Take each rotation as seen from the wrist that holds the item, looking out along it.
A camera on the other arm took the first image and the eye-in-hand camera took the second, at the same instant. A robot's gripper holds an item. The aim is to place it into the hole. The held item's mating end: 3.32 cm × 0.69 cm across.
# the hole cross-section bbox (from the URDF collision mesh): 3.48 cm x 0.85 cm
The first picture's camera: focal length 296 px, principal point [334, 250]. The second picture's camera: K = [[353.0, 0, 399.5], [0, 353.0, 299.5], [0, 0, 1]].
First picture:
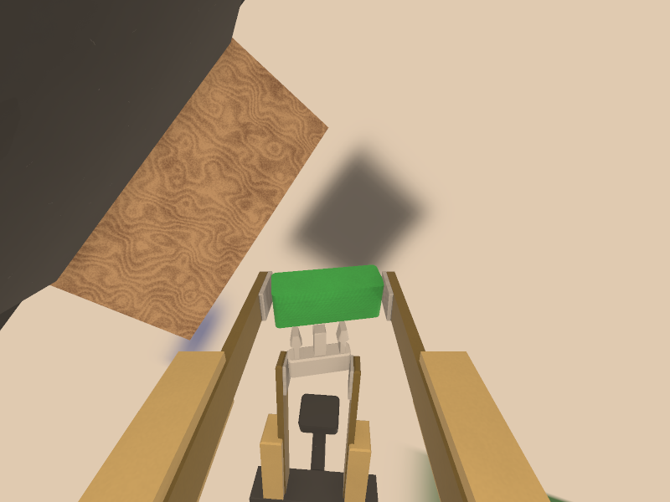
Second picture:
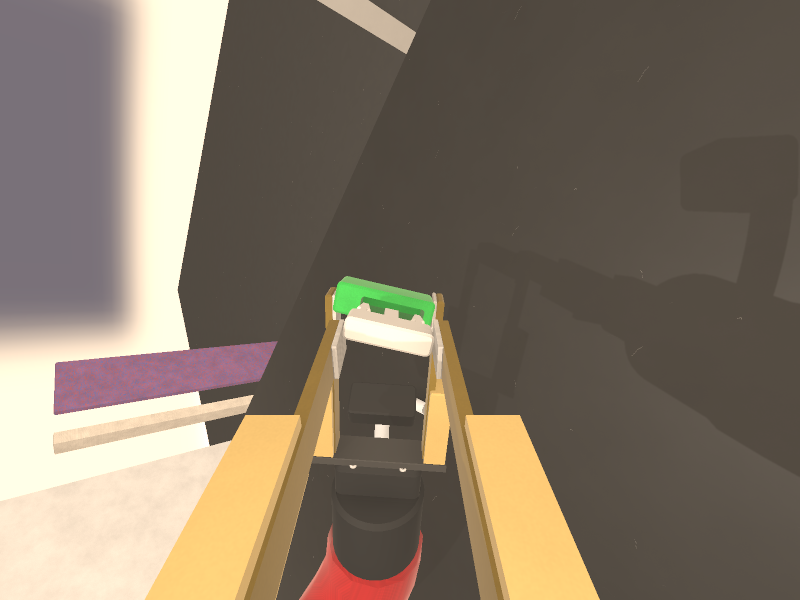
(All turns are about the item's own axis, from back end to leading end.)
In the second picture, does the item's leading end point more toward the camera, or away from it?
away

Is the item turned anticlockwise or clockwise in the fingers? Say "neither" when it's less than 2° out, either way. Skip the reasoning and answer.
clockwise
